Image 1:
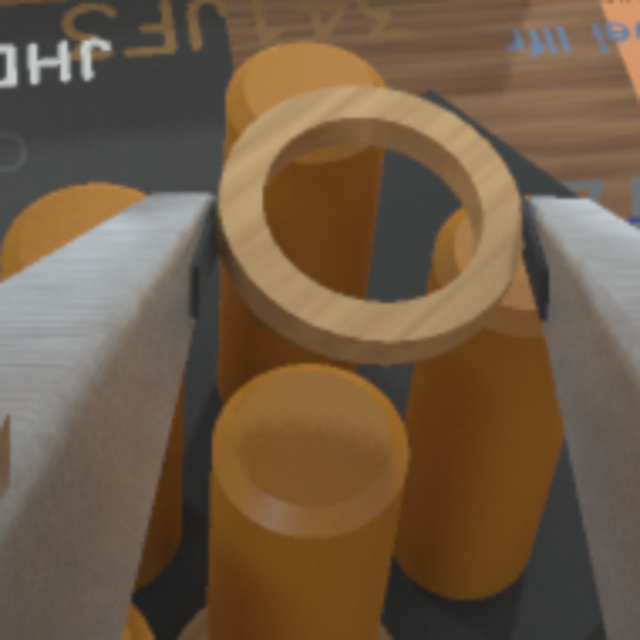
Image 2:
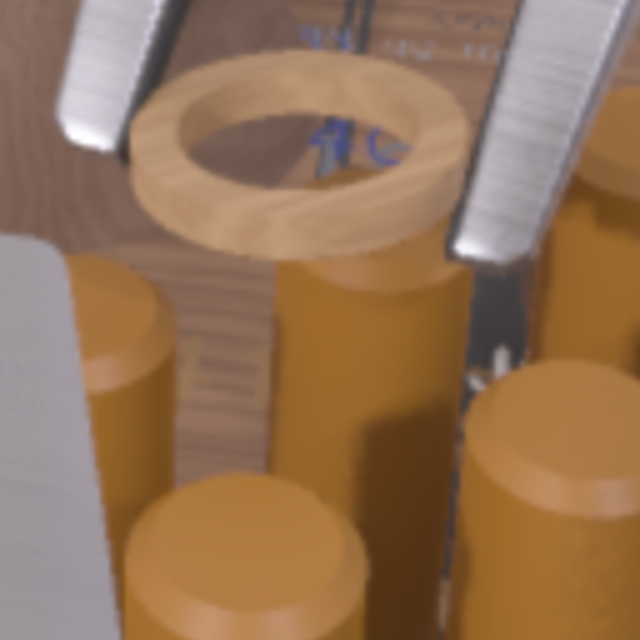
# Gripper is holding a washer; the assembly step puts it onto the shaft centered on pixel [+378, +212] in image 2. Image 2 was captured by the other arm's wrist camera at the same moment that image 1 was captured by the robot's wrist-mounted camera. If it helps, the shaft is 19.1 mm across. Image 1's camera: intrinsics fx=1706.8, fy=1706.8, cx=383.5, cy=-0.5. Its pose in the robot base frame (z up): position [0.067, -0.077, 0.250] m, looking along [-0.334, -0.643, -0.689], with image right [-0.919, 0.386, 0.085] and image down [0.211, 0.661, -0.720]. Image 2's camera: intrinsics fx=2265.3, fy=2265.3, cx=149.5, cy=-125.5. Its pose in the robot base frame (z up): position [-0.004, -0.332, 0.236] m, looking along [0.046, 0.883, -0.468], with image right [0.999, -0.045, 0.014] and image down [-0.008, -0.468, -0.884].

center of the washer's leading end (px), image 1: (366, 232)
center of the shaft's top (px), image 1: (312, 436)
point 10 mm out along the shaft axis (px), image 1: (318, 377)
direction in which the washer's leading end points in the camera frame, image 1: [-0.18, 0.67, 0.73]
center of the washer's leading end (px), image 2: (299, 171)
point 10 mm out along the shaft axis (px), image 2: (384, 124)
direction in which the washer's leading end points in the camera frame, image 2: [0.05, 0.92, 0.38]
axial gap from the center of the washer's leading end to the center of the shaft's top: 13.2 mm
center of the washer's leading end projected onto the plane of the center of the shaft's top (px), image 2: (292, 291)
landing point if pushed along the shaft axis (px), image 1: (356, 313)
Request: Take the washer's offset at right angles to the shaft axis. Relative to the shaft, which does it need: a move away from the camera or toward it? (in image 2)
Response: away
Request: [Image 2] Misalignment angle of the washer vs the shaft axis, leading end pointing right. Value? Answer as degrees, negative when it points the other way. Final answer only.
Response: 4
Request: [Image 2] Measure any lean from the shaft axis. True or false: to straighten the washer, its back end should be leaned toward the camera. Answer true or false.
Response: true
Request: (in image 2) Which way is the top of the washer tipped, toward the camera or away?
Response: away
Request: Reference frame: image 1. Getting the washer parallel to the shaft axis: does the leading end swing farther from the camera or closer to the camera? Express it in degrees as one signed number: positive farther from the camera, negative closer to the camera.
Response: -3
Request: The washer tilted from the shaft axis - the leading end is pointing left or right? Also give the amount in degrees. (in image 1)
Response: 5 deg left
